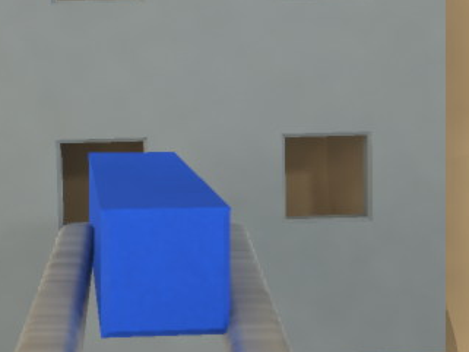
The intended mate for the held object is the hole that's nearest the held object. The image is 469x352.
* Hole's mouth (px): (103, 184)
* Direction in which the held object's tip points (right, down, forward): [-0.10, -0.08, 0.99]
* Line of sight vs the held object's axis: 10°
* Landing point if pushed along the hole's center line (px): (130, 174)
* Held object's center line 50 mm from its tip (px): (160, 260)
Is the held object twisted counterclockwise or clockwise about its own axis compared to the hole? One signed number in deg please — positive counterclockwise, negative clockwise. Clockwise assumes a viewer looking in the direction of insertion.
-1
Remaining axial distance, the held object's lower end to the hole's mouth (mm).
Can't tell exactly when looking along the axis: roughly 15 to 35 mm. A look from the side would help.
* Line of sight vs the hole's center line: 9°
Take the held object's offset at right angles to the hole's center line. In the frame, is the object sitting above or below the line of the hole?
Above
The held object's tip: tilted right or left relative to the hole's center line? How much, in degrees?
Left, 4°
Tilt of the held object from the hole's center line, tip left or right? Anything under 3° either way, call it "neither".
Left
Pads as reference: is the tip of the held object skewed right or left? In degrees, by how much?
Left, 6°
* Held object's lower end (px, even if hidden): (131, 193)
